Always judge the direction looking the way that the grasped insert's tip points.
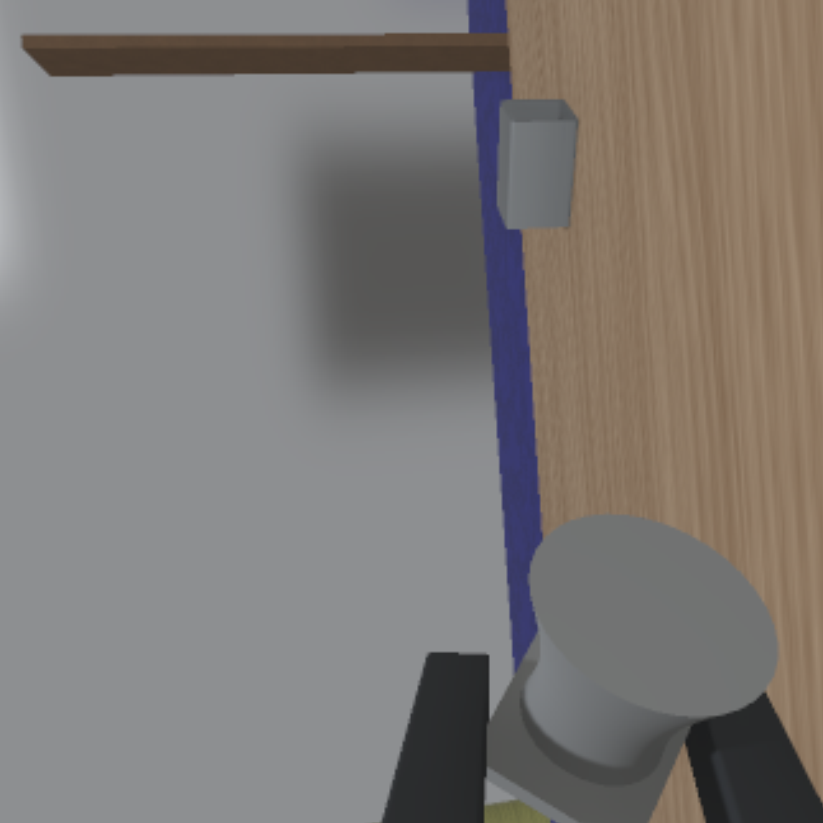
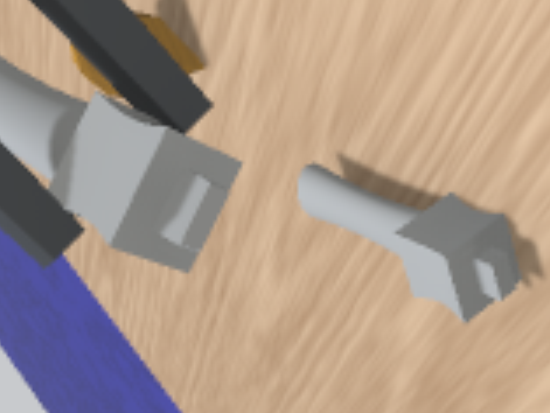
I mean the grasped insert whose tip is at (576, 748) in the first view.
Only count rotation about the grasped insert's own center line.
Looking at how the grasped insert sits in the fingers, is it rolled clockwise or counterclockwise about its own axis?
Clockwise
